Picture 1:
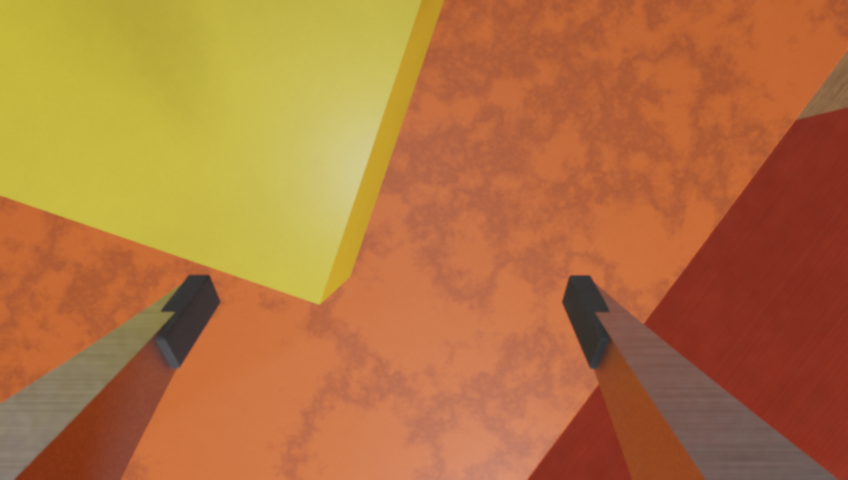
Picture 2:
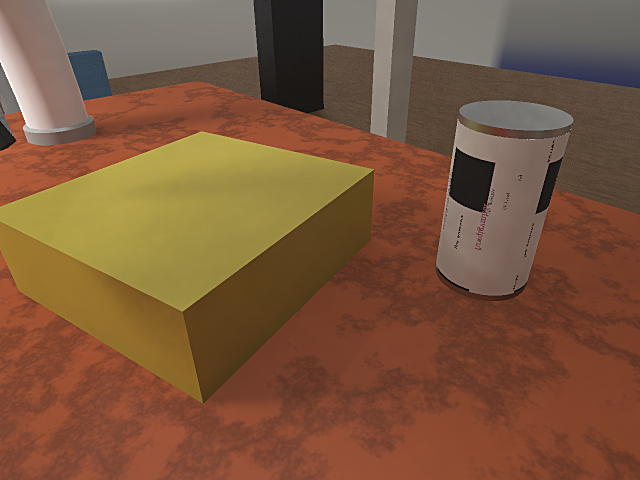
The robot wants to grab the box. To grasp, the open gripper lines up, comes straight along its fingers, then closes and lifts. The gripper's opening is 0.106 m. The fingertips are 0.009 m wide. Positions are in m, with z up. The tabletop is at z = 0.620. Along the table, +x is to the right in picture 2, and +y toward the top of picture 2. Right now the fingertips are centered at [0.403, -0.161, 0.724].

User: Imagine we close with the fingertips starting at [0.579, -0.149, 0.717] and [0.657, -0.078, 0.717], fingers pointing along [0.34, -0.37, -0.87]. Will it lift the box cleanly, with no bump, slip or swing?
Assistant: No.

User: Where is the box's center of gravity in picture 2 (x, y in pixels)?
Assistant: [202, 228]
